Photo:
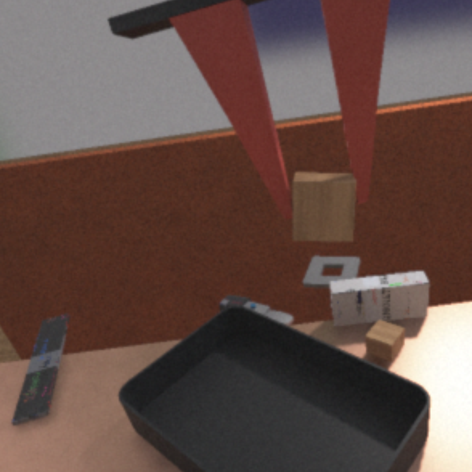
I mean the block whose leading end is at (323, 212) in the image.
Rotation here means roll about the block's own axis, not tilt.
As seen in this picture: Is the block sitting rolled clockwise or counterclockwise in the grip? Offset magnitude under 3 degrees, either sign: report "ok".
clockwise

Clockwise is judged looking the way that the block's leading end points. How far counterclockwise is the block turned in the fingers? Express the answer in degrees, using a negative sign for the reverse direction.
13

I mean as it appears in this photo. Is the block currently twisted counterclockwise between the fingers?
no
